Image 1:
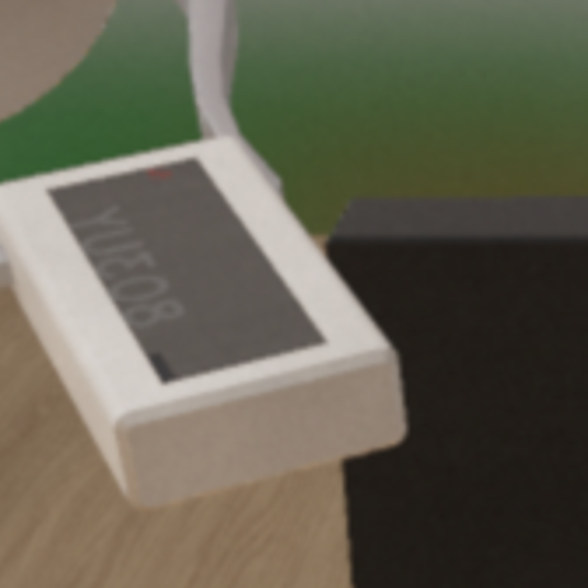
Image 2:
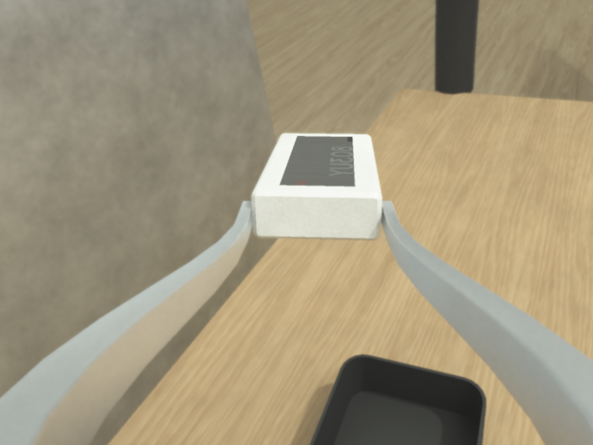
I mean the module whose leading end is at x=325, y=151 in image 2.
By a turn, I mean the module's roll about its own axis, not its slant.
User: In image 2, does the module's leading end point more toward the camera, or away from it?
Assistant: away

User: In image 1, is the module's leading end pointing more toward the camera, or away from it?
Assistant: toward

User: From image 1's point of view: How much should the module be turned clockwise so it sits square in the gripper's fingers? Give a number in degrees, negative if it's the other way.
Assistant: 0.0
